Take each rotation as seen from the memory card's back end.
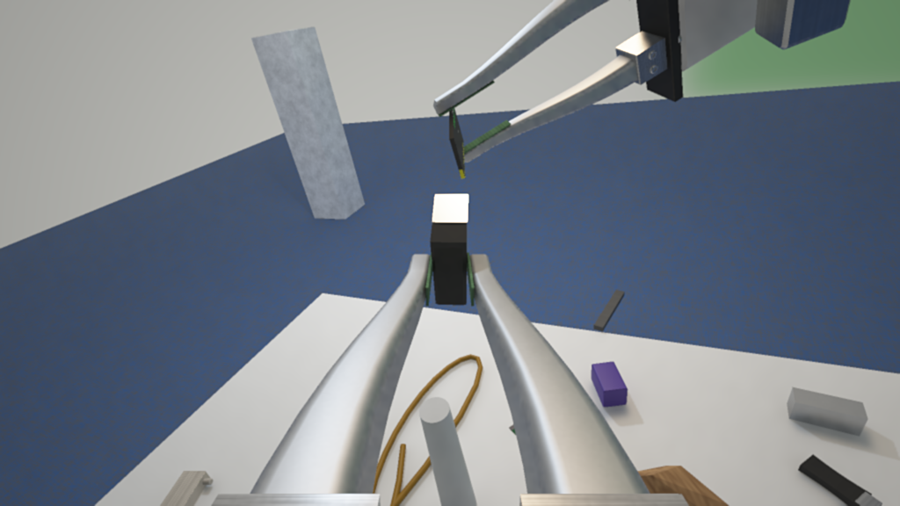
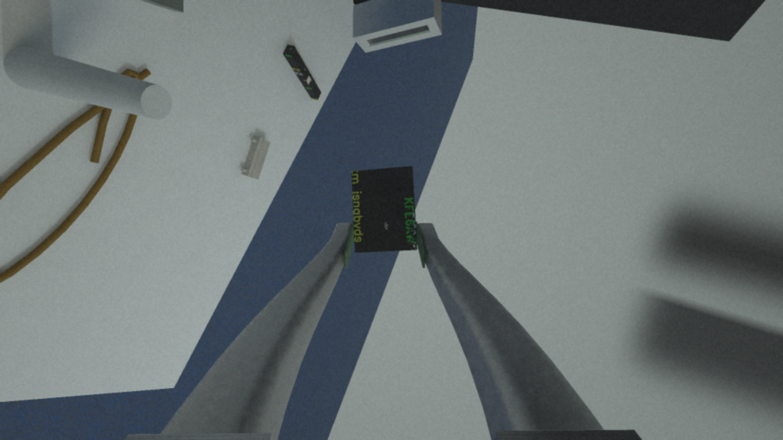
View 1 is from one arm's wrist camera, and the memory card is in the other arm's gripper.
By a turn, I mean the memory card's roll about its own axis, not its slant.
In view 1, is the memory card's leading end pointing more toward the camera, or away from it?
toward

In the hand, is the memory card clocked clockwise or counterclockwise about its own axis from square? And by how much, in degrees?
counterclockwise, 11°

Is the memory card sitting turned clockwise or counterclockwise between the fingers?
counterclockwise
